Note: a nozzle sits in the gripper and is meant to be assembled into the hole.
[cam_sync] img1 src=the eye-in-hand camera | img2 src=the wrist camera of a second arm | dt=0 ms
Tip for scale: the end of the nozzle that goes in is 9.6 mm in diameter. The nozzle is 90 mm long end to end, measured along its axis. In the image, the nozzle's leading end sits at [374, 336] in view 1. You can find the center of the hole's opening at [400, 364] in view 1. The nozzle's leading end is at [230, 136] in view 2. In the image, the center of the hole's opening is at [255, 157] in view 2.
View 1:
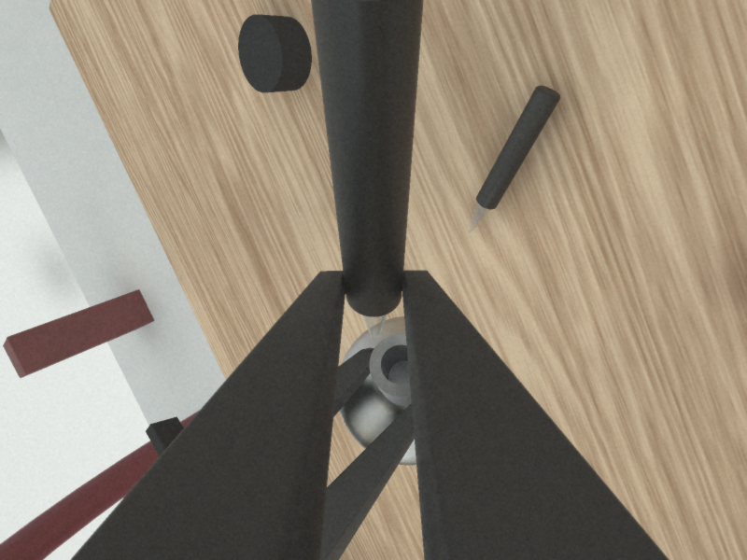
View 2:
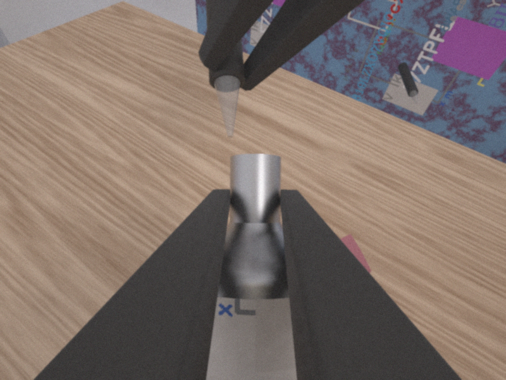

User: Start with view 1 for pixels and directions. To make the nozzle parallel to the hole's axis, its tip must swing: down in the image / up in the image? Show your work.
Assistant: Tip at [374, 336]
50 mm back along its center line: [372, 212]
If it were straight, that would be at [337, 262]
The difference has a component of 51.0 px up in the image
At about 4.87 px/mm, that's 51.0 / 4.87 = 10.5 mm
Its tail end leans asin(10.5 / 50) = 12° that way, so its tip points down in the image
Answer: Up
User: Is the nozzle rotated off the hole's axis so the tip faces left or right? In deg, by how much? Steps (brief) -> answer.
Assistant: Tip at [374, 336]
50 mm back along its center line: [372, 212]
If it were straight, that would be at [337, 262]
The difference has a component of 32.3 px right
At about 5.43 px/mm, that's 32.3 / 5.43 = 5.9 mm
Its tail end leans asin(5.9 / 50) = 7° that way, so its tip points left
Answer: 7° left
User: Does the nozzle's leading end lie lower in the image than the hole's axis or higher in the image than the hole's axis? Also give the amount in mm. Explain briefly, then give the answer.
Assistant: Tip at [374, 336], hole at [400, 364]
Gap along the axis ≈ 7.4 mm
Pushed straight in, it lands at [378, 343]
Its miss has a component of 21.8 px up in the image
Scale that way ≈ 3.39 px/mm
Offset = 21.8 / 3.39 = 6.4 mm
Answer: 6.4 mm higher
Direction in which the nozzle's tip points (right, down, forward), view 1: [0.01, 0.57, 0.82]
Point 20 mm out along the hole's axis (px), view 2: [256, 102]
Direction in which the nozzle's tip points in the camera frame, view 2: [0.07, 0.96, -0.26]
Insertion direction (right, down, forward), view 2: [-0.01, 1.00, -0.04]
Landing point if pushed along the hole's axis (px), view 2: [230, 157]
